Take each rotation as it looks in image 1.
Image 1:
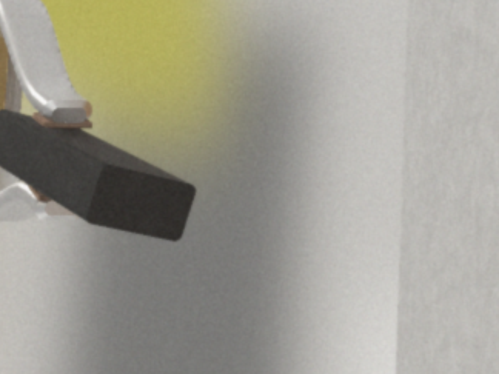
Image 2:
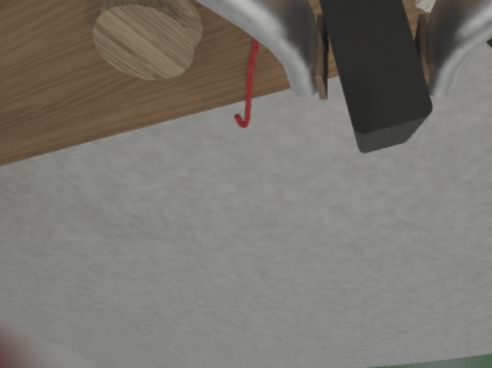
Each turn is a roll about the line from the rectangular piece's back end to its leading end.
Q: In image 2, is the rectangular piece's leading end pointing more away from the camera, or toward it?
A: Away
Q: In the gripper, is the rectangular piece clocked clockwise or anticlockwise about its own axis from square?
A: Clockwise
